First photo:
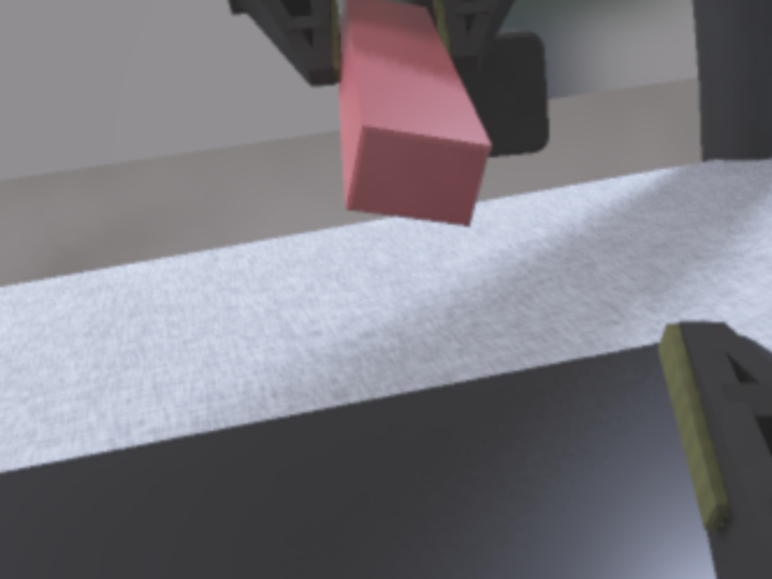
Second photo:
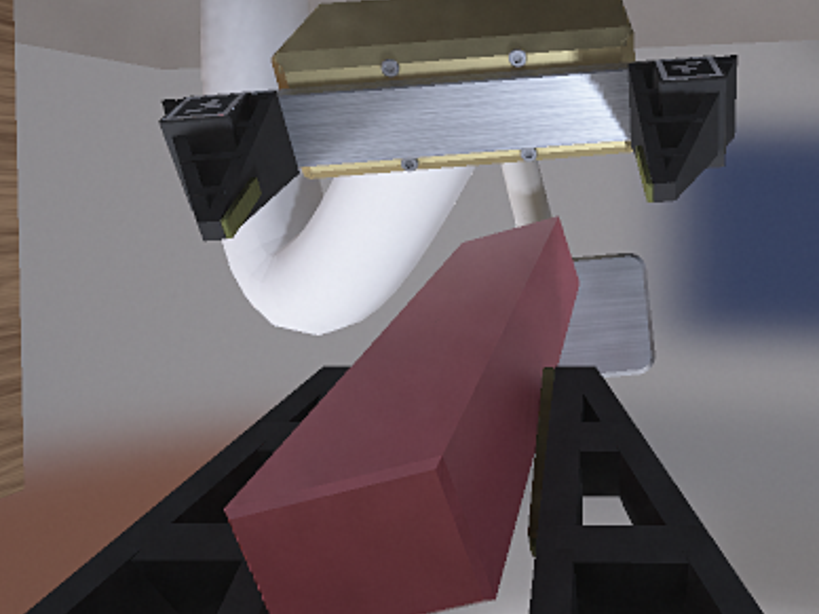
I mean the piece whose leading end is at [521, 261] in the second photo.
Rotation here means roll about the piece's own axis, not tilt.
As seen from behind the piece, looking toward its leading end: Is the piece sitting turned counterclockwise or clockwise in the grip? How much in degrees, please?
16° counterclockwise
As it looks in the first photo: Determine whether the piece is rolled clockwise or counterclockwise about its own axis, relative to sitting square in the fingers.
clockwise
